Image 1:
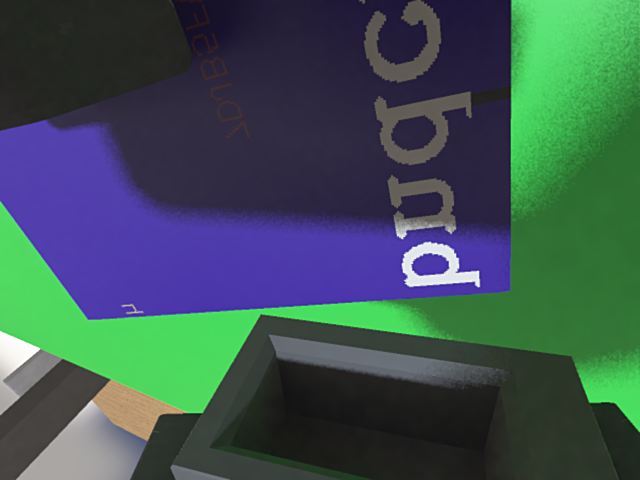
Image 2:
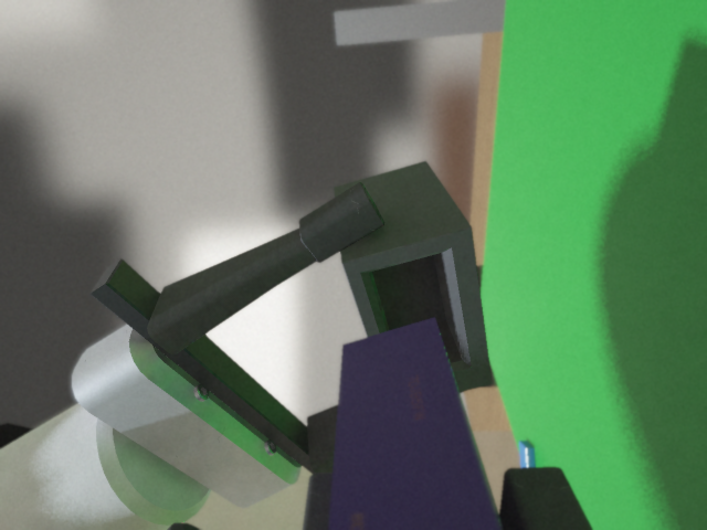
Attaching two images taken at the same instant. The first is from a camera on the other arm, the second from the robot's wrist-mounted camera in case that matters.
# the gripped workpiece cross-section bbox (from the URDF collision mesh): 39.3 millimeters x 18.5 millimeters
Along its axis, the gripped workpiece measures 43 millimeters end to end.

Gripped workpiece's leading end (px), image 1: (291, 254)
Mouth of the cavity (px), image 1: (371, 406)
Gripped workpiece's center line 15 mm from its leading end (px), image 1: (244, 116)
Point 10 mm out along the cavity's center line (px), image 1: (371, 362)
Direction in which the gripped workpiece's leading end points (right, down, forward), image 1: [0.24, 0.84, 0.49]
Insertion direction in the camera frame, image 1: [0.07, 0.86, 0.50]
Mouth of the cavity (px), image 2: (421, 324)
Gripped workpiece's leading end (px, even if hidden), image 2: (416, 405)
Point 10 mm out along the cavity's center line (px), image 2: (429, 349)
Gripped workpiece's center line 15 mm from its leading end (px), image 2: (427, 465)
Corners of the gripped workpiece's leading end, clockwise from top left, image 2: (347, 344), (431, 319), (478, 458), (404, 475)
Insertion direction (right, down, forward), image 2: [-0.08, -0.53, 0.84]
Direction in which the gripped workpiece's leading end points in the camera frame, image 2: [0.02, -0.40, 0.92]
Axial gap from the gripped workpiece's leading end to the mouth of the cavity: 31.9 mm
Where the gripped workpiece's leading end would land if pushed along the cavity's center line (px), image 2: (392, 309)
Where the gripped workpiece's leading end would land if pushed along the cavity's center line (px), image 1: (313, 434)
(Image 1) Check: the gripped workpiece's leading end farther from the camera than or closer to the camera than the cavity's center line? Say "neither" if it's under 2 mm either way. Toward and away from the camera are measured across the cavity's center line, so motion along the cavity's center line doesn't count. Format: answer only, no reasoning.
Closer
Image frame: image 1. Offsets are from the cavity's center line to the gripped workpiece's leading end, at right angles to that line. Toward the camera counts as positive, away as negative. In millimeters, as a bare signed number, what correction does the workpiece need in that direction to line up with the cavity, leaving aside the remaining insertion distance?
-4.3
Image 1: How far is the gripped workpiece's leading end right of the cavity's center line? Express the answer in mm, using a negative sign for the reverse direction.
-9.1
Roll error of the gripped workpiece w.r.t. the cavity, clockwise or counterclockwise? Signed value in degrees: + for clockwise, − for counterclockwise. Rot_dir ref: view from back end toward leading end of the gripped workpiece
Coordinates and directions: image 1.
-4.4
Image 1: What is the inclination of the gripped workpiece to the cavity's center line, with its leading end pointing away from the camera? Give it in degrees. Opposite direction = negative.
+0.5
